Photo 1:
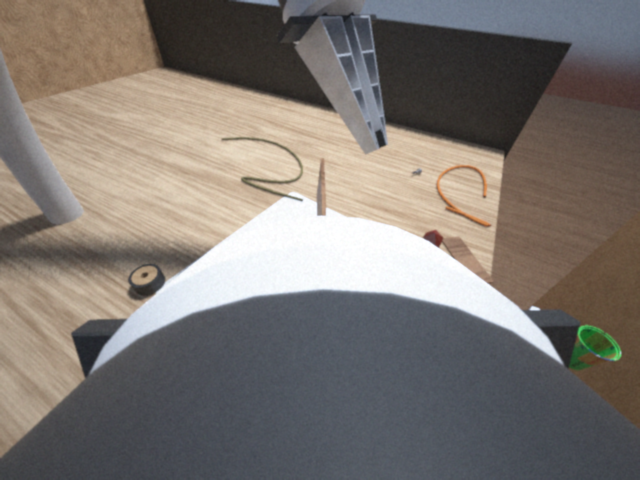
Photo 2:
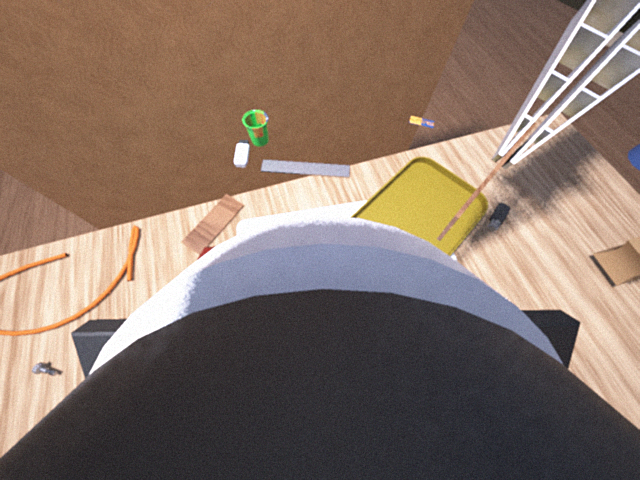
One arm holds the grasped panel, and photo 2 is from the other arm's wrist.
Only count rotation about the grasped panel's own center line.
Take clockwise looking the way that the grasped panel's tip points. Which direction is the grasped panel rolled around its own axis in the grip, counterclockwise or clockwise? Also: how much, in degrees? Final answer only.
clockwise, 7°
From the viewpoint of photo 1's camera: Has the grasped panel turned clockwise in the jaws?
yes
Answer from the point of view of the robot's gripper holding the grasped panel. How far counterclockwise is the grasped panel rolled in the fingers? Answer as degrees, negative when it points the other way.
-7
